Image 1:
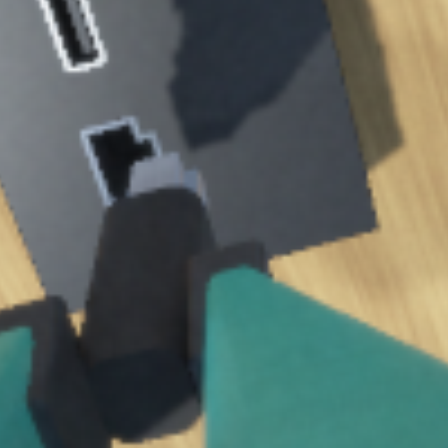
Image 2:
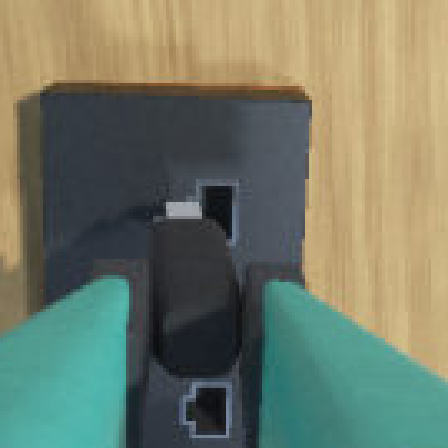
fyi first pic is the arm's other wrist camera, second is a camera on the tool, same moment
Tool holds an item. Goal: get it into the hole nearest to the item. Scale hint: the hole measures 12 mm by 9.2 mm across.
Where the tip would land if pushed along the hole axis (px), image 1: (163, 149)
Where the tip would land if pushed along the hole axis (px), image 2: (183, 212)
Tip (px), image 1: (166, 191)
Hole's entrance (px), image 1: (120, 162)
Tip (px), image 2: (182, 229)
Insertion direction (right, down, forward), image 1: [-0.08, -0.51, 0.86]
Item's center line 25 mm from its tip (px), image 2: (188, 274)
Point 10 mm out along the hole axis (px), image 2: (217, 224)
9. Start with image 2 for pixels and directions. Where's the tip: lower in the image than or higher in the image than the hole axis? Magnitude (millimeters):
0.1 mm higher
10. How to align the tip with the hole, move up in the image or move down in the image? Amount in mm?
0.1 mm down
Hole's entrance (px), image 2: (216, 212)
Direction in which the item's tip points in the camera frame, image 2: [-0.12, -0.34, 0.93]
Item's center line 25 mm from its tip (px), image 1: (157, 273)
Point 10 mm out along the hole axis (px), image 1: (121, 191)
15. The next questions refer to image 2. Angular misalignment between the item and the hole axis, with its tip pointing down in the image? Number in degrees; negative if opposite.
-4
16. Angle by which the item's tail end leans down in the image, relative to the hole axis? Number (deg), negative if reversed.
4
